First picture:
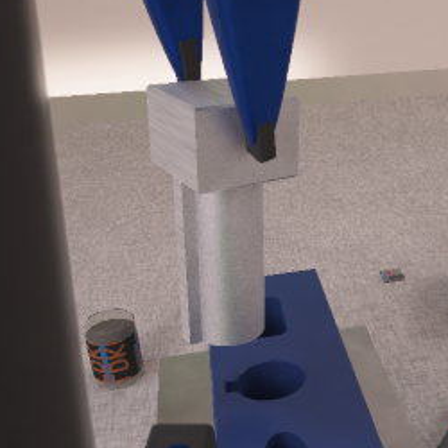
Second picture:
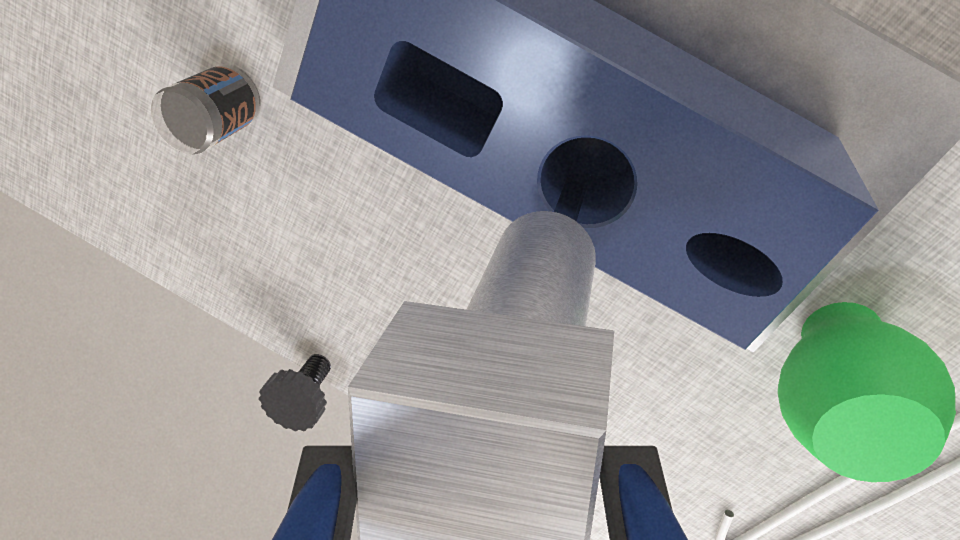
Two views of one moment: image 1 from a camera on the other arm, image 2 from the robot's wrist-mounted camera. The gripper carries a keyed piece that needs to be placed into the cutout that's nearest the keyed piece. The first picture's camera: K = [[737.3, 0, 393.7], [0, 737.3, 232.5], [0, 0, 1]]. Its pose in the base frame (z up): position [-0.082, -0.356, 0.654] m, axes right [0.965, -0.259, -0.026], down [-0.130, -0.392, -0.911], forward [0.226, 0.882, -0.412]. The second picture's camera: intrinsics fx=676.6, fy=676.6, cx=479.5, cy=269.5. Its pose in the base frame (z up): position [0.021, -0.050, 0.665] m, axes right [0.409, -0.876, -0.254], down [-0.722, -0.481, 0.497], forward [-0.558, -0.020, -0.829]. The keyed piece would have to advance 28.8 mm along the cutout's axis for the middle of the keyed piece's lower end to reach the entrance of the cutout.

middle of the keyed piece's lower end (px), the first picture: x=229, y=327
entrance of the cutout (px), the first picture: x=270, y=378
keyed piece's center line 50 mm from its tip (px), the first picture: x=226, y=221
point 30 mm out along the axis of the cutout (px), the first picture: x=264, y=321
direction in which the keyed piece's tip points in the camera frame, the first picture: [-0.06, 0.92, 0.39]
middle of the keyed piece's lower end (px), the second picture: x=545, y=257
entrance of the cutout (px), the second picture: x=586, y=183
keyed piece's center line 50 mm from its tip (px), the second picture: x=519, y=343
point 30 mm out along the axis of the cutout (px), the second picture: x=573, y=223
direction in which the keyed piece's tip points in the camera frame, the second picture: [0.21, -0.43, 0.88]
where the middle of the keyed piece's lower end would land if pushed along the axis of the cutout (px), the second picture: x=560, y=216
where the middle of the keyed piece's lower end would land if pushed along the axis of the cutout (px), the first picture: x=236, y=382

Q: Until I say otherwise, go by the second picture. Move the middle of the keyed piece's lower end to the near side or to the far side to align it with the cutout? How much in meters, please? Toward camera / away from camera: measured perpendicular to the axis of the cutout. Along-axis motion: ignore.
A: near side, 0.0145 m

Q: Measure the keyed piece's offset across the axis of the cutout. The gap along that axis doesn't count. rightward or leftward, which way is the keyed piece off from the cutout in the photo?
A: leftward

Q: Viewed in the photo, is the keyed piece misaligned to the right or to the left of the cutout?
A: Left

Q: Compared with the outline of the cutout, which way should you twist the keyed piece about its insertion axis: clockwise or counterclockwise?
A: Twist it clockwise.

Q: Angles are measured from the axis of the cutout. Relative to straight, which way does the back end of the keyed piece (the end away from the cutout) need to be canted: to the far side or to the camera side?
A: Far side

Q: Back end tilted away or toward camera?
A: toward

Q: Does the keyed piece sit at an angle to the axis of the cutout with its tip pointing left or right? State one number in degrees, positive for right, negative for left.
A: -1

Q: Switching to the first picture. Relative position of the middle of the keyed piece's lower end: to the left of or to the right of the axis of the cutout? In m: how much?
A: left, 0.0151 m

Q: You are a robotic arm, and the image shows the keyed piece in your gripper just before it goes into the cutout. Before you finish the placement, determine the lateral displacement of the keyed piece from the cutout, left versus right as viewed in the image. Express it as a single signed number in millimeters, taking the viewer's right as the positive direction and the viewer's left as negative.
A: -15.1 mm
